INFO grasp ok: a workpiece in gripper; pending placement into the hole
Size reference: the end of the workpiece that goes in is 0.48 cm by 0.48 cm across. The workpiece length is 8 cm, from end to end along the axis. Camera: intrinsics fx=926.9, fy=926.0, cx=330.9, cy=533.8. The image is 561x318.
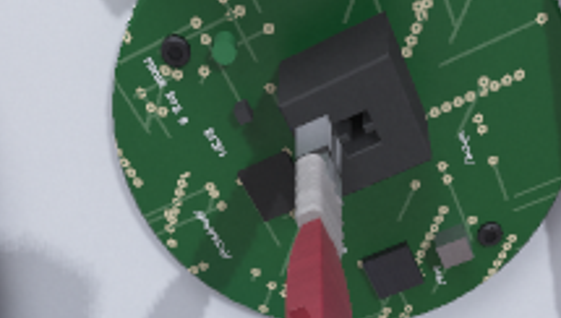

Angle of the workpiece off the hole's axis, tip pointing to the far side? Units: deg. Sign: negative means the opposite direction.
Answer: 0.3
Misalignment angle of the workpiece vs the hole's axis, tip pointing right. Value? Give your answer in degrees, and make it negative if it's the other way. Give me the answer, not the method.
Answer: -0.6
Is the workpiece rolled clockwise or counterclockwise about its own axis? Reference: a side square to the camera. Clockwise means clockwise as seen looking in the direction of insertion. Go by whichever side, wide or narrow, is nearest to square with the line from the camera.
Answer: counterclockwise
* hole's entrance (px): [356, 134]
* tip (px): [318, 135]
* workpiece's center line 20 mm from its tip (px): [319, 213]
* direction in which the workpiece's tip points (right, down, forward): [-0.02, -0.78, 0.62]
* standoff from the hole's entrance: 2.1 mm
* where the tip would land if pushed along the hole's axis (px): [318, 128]
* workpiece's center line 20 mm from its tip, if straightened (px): [317, 214]
